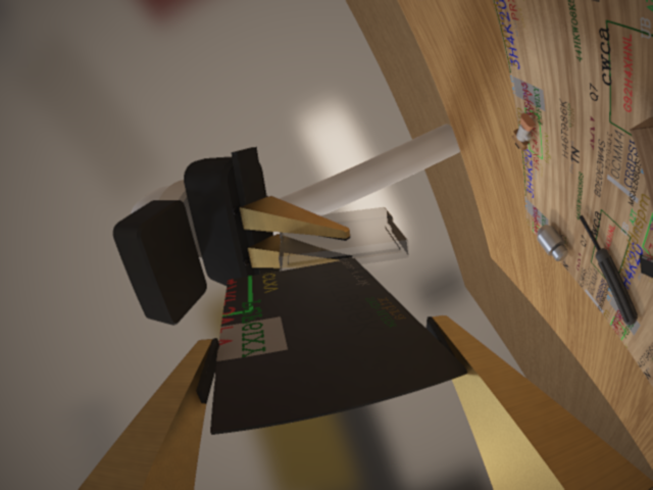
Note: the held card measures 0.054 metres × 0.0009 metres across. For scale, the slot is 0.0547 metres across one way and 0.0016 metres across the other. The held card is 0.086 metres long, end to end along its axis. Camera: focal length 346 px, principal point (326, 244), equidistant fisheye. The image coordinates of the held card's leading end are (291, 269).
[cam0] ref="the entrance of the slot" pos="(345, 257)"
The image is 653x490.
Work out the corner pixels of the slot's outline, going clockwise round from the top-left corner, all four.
(289, 263), (399, 248), (399, 251), (289, 266)
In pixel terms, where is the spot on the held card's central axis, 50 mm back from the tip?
(313, 325)
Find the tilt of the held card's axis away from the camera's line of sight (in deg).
20 degrees
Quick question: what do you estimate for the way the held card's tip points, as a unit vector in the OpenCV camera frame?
[-0.21, -0.25, 0.94]
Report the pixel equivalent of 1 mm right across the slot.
2.1
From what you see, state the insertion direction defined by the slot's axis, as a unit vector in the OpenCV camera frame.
[-0.07, -0.37, 0.93]
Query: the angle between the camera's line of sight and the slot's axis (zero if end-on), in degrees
25 degrees
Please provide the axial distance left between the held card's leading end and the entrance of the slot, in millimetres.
20.1 mm
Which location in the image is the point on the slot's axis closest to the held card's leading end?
(350, 276)
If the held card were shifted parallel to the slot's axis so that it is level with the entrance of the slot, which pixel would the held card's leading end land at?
(292, 250)
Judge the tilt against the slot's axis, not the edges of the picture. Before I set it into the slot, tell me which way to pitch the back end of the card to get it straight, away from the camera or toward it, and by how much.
Away from the camera by 6°
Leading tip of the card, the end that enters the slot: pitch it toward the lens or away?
Toward the lens
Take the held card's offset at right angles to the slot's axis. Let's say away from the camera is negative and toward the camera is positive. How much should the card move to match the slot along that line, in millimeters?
-6.8 mm
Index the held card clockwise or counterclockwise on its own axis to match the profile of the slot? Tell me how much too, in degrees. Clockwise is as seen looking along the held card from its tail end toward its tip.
Counterclockwise, 1 degree
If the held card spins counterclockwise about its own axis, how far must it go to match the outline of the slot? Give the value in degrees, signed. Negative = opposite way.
1
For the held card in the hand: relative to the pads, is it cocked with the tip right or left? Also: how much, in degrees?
Left, 9 degrees
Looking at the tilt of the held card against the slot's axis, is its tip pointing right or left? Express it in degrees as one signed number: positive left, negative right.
9
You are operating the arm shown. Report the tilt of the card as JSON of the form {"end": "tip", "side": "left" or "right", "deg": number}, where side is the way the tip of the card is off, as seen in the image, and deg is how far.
{"end": "tip", "side": "left", "deg": 9}
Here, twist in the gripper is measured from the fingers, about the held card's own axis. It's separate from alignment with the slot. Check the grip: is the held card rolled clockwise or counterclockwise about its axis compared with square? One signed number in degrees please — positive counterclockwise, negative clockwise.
1
